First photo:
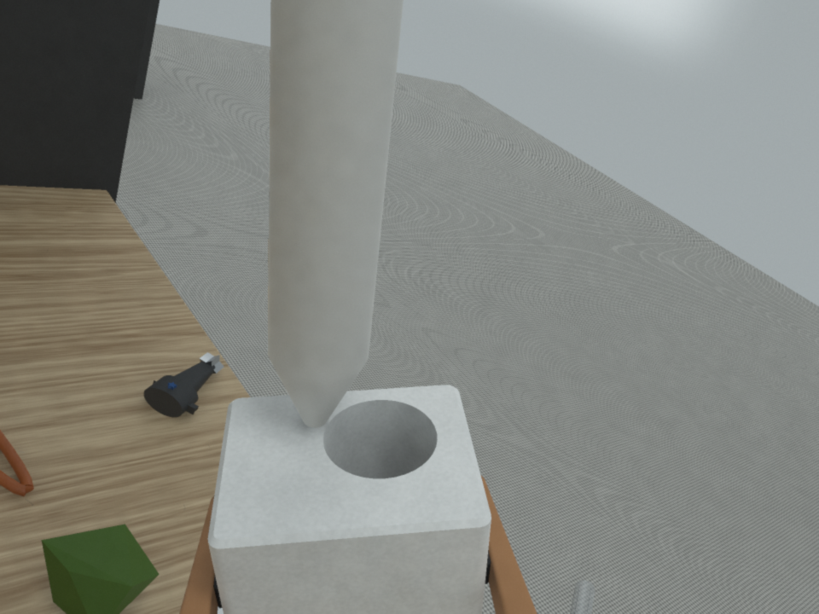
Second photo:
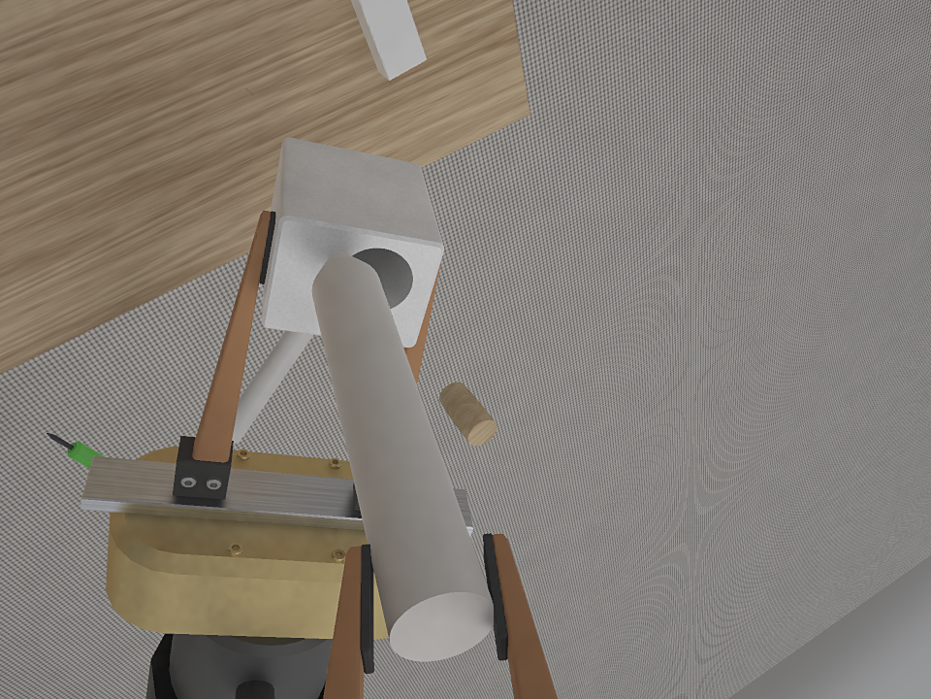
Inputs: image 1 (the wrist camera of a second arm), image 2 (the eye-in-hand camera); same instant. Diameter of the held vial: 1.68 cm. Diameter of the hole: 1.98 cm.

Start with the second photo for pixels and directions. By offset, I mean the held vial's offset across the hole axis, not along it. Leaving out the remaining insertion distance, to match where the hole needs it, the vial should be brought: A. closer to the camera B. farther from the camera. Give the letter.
B
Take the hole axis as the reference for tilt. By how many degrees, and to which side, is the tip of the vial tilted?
6° to the left
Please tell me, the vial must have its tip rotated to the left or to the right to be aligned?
To the right.
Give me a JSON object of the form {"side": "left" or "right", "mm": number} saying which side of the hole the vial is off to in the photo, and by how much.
{"side": "left", "mm": 9.2}
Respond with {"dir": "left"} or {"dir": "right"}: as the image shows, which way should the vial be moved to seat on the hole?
{"dir": "right"}
